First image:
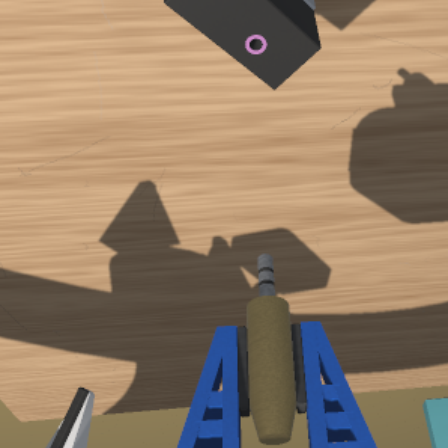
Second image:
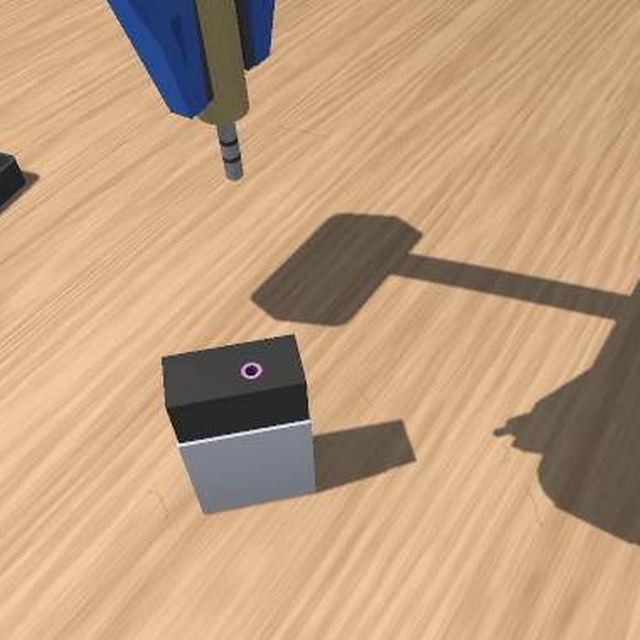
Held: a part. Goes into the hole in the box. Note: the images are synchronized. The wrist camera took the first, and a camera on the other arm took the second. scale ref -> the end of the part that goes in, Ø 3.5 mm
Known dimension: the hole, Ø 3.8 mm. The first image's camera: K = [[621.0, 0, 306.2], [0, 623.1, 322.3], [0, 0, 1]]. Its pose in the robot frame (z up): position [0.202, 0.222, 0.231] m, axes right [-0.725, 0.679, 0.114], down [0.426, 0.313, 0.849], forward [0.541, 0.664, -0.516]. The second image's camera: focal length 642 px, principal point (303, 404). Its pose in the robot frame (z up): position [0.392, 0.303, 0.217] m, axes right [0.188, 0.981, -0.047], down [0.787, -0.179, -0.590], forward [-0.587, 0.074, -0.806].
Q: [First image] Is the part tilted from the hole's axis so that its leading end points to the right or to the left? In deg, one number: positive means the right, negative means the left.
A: 2
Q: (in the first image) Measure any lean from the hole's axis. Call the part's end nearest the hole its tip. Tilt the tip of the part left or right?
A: Left
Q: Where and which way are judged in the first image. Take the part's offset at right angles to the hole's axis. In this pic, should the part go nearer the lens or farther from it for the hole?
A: Nearer
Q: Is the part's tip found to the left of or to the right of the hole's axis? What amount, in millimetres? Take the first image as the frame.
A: 3.4 mm left
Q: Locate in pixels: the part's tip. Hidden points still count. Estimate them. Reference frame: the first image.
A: (265, 257)
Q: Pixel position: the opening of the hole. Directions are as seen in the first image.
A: (256, 44)
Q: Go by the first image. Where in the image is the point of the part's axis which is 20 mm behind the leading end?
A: (269, 330)
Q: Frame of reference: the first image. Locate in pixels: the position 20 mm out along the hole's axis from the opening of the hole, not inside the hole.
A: (261, 91)
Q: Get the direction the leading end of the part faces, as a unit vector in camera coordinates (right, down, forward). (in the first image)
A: [-0.08, -0.85, 0.52]
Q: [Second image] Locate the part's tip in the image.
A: (235, 177)
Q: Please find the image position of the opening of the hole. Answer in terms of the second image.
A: (251, 370)
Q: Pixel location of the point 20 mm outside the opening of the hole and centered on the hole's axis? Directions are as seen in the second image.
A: (242, 322)
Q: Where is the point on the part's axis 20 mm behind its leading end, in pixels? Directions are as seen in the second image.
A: (216, 75)
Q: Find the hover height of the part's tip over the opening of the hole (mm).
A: 68.0
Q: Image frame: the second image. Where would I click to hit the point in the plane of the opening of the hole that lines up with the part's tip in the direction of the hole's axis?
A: (267, 389)
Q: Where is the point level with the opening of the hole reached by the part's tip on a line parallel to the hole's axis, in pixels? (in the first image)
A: (246, 69)
